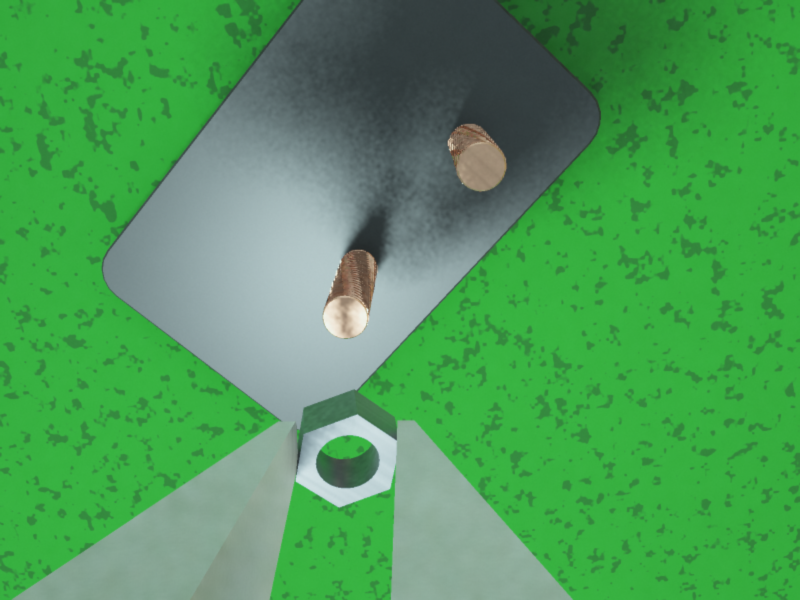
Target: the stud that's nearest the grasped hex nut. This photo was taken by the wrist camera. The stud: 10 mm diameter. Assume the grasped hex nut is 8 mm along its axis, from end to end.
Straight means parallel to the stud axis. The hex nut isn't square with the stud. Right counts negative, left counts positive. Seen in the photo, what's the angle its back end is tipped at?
-9°
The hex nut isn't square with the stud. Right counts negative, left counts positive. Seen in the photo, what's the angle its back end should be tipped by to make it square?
9°
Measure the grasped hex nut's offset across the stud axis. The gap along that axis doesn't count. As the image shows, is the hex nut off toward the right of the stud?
Yes
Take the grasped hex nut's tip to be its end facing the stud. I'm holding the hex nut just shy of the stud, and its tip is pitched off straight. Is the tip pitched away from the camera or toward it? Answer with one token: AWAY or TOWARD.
TOWARD
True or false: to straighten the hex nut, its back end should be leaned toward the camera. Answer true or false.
true
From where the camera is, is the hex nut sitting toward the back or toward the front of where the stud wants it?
back
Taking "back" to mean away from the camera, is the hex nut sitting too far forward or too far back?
too far back
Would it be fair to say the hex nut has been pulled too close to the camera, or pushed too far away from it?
pushed
